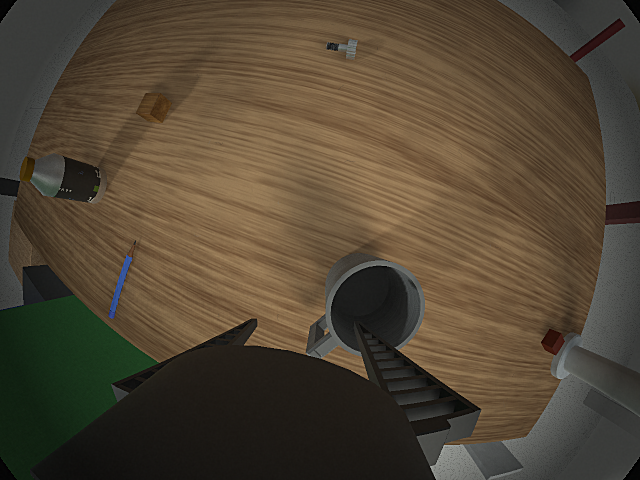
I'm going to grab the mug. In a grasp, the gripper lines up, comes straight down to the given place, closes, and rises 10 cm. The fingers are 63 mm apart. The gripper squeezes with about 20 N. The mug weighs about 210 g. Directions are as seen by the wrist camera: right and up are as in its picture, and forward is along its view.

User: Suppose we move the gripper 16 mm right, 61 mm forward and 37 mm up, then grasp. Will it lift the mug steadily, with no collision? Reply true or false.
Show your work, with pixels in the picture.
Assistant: Open fingertips: [291, 259] and [362, 259]
Their height above the table: 45 mm
Way in: a finger hits the mug at [379, 266].
Answer: false

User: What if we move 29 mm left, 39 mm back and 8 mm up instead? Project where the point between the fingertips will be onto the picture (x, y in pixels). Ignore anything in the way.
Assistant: [242, 334]

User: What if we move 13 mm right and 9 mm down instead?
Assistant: [325, 337]

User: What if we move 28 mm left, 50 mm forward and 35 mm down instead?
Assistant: [276, 340]

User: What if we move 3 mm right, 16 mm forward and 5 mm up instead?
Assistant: [309, 309]
